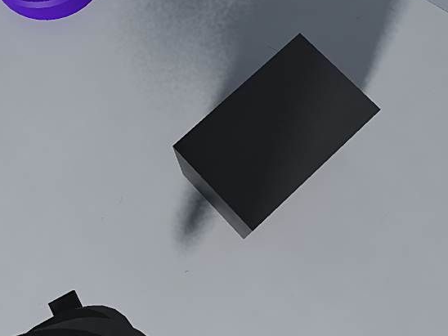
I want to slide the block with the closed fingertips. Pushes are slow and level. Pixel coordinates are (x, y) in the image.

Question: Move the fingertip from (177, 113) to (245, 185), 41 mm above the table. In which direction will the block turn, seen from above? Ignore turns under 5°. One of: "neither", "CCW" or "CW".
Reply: CCW
